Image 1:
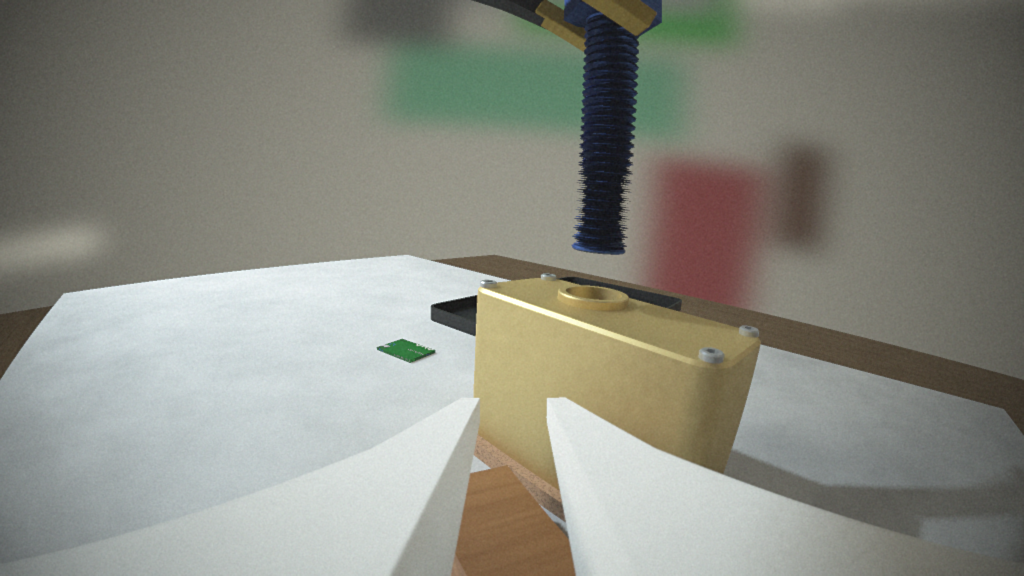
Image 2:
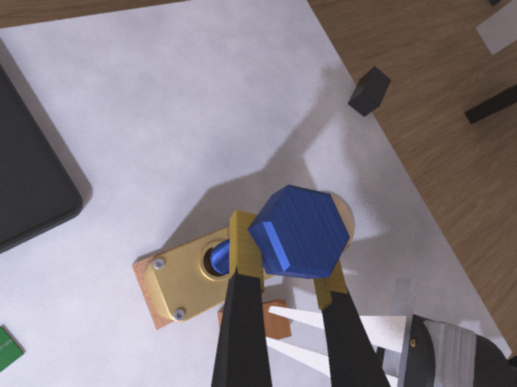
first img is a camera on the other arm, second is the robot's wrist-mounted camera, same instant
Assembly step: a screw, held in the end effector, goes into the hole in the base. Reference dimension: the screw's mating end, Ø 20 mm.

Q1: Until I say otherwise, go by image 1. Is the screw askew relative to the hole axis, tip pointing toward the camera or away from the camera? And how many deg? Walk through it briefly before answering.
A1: If it were straight, the screw would be seen about 84° from end-on
It's seen about 83° from end-on
Its tail end leans 84 - 83 = 1° toward the camera, so its tip points away from the camera
=> Away, 1 deg
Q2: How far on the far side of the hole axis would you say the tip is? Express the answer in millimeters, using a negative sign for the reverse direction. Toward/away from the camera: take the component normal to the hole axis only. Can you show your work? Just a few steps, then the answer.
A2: Image 1: tip at (598, 250), hole at (593, 292)
Image 2: tip at (225, 258), hole at (218, 260)
Let g be the gap along the axis, d the offset away from image 1's camera, and s the offset to the right in image 1
s ≈ 0.1 mm
In image 1 it looks 15.0 mm out along the axis: 0.98 g + 0.21 d = 15.0
In image 2 it looks -0.1 mm across the axis (down is positive): -0.76 d - 0.65 s = -0.1
Solving: g = 15.3 mm, d = 0.0 mm
=> 0.0
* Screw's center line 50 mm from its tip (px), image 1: (608, 110)
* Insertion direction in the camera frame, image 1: [-0.07, 0.97, 0.22]
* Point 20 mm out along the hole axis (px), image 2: (227, 257)
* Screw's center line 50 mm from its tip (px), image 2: (255, 247)
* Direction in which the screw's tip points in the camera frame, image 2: [-0.38, 0.27, 0.88]
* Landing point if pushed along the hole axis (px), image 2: (218, 260)
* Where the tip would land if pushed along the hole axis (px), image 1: (594, 292)
